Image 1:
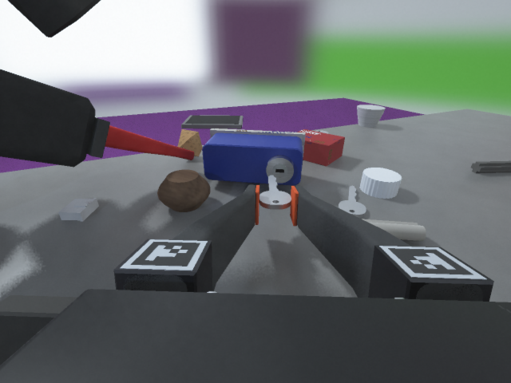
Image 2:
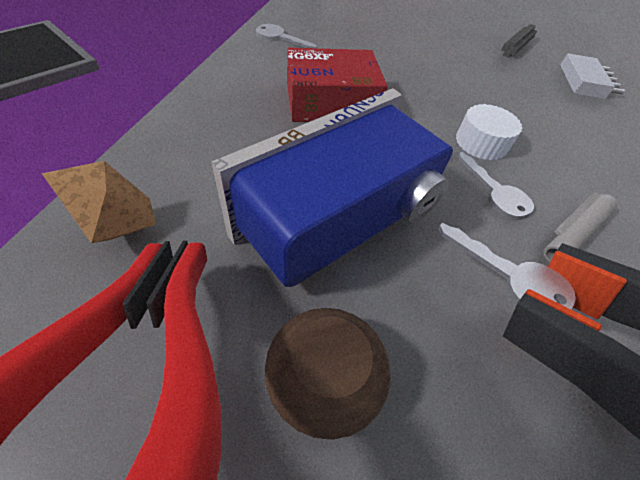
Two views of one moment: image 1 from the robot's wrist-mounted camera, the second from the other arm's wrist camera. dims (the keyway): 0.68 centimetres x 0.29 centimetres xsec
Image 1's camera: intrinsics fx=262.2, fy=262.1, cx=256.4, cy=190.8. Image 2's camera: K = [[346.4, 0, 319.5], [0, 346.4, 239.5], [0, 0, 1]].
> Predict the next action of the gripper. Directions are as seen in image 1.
Tilt the grasped key's rear end 7 degrees to the left and 4 degrees away from the viewer, pivoting on its leading end. Move the grasped key 0.5 cm to the right and 0.1 cm toward the viewer. Then push it straight in.

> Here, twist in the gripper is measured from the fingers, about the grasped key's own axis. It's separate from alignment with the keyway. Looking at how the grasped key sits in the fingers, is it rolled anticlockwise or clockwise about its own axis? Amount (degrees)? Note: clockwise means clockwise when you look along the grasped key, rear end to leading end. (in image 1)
0 degrees

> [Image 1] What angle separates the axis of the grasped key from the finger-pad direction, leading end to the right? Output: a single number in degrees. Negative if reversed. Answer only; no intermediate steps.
-1

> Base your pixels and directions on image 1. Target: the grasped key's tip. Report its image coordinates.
(272, 176)

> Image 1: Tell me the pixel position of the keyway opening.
(279, 170)

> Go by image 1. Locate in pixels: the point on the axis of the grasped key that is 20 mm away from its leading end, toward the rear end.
(273, 187)

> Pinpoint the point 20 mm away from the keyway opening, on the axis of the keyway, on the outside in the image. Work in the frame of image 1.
(278, 181)

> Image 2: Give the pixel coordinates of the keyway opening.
(429, 202)

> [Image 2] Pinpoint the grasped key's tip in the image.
(440, 225)

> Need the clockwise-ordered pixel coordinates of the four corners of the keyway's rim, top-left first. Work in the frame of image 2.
(424, 203), (435, 196), (433, 200), (422, 208)

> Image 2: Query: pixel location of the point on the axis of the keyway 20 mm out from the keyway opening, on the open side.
(469, 235)

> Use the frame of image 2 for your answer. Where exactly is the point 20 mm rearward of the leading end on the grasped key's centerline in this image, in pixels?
(488, 256)

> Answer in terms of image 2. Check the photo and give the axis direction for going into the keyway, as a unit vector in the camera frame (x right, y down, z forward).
[-0.62, -0.66, 0.42]

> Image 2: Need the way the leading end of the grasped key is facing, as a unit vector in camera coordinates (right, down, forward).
[-0.71, -0.57, 0.41]

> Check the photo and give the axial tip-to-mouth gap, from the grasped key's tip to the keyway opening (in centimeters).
1.1

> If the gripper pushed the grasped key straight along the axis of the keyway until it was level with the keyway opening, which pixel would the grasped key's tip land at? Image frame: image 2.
(419, 208)

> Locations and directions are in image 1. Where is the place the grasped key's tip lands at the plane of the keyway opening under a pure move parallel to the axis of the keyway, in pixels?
(273, 170)

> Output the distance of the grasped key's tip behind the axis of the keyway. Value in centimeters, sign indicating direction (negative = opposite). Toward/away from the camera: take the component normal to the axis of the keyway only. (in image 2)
-0.3

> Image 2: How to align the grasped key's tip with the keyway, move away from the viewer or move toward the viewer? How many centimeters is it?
0.3 cm away
